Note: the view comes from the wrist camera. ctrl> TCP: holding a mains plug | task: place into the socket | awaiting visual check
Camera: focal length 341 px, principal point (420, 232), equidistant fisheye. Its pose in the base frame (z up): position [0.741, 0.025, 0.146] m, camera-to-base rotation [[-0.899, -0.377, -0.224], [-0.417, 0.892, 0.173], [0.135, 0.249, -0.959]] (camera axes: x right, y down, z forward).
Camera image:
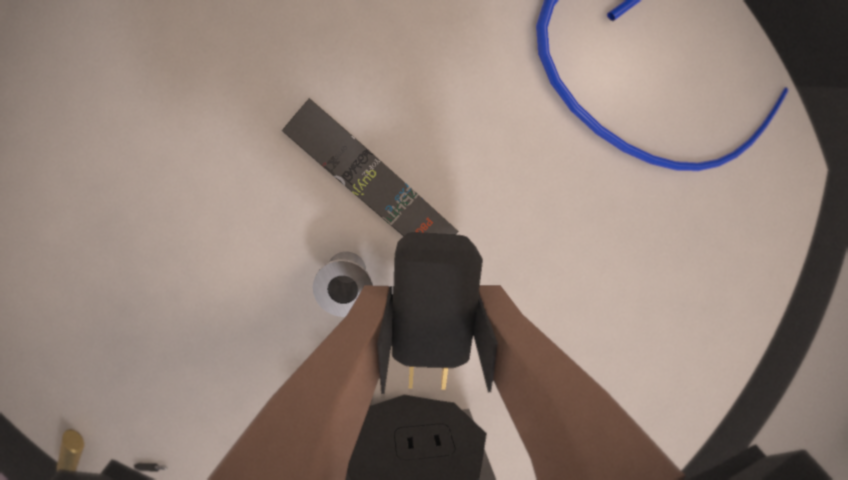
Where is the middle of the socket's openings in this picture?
(424, 441)

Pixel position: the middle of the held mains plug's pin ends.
(426, 384)

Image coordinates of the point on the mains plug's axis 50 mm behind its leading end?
(436, 266)

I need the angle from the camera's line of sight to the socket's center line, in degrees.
40°

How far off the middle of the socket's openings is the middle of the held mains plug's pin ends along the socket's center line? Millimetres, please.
38.9 mm

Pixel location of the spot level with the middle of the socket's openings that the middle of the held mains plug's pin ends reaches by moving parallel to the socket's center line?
(426, 446)

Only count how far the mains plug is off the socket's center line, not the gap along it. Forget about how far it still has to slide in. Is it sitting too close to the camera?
Yes

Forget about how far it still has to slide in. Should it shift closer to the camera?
No

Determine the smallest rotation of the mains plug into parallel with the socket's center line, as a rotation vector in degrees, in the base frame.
[0, 0, 3]

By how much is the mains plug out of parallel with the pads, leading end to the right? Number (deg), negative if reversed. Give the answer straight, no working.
-3

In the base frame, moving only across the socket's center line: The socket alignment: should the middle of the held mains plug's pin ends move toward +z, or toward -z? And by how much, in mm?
-z, 3.4 mm

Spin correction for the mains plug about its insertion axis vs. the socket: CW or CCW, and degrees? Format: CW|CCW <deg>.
CCW 8

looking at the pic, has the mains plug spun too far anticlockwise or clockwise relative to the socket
clockwise

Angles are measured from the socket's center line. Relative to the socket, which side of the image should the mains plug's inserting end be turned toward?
Right

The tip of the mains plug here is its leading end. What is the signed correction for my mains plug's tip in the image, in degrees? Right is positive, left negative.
3°

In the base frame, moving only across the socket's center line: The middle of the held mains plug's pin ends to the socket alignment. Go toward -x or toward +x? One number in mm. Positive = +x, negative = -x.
0.4

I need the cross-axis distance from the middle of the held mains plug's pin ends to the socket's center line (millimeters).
3.4 mm
